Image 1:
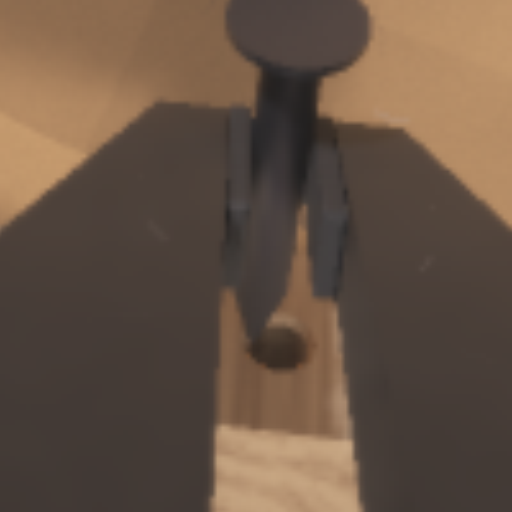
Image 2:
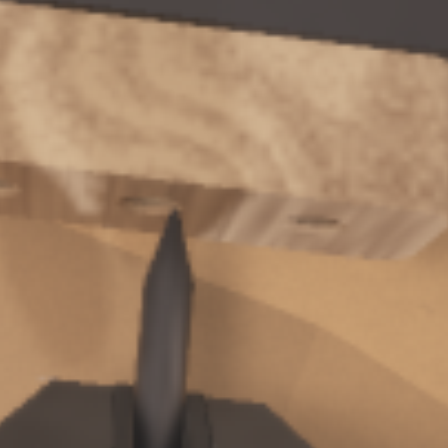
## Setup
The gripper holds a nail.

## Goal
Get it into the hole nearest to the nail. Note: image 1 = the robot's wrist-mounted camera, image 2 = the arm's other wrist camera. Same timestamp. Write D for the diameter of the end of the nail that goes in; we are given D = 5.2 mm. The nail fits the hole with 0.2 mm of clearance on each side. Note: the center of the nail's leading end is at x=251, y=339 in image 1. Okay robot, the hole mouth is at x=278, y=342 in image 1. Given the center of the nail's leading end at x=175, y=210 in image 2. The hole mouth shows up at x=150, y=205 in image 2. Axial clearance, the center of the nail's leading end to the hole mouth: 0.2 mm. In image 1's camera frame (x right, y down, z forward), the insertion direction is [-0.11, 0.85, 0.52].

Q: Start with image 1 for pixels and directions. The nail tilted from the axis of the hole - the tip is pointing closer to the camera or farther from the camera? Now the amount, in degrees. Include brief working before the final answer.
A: Tip at x=251, y=339
30 mm back along its center line: x=285, y=107
If it were straight, that would be at x=290, y=86
The difference has a component of 20.1 px closer to the camera
At about 7.64 px/mm, that's 20.1 / 7.64 = 2.6 mm
Its back end leans asin(2.6 / 30) = 5° that way, so its tip points farther from the camera
Answer: farther, 5°
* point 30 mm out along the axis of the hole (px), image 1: x=320, y=90
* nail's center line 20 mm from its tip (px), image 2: x=158, y=404
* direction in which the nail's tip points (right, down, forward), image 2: [0.09, -0.94, 0.34]
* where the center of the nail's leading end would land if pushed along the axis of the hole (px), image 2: x=175, y=208
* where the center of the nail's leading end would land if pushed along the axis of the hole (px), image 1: x=251, y=340
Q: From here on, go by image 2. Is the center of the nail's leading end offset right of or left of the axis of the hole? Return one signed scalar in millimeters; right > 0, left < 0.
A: +2.6
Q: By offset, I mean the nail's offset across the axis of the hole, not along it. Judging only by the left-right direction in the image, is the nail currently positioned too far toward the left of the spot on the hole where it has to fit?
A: No
